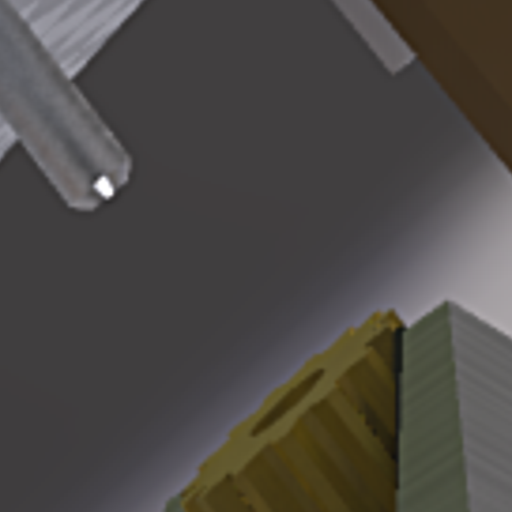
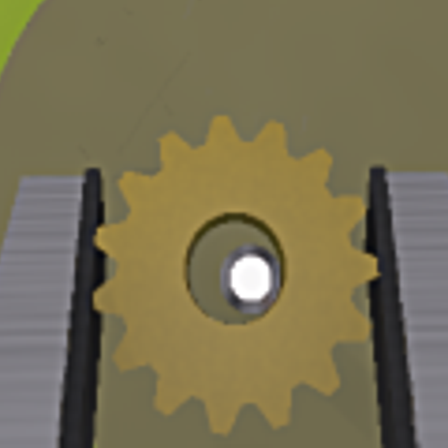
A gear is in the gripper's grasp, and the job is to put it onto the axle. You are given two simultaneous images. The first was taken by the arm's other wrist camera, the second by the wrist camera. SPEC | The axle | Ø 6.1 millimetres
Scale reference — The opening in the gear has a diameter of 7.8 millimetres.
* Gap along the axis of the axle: 21.8 mm
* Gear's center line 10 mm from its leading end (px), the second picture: x=235, y=269
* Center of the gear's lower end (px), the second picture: x=234, y=273
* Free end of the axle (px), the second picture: x=251, y=278
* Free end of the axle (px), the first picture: x=109, y=194
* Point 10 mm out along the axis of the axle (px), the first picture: x=184, y=293

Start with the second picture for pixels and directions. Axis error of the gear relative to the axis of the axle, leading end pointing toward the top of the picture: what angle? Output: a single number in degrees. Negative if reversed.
-0.3
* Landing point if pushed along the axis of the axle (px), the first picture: x=121, y=184

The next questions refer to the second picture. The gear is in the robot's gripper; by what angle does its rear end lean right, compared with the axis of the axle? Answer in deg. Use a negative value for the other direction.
0.2
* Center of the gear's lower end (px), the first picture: x=287, y=402

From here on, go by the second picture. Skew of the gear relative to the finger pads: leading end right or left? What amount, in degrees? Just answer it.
0.2° left
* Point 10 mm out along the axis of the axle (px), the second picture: x=251, y=276
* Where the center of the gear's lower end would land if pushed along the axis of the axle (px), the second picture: x=235, y=278
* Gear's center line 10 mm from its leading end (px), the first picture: x=367, y=506

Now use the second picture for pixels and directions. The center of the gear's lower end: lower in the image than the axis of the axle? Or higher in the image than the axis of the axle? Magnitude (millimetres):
0.0 mm
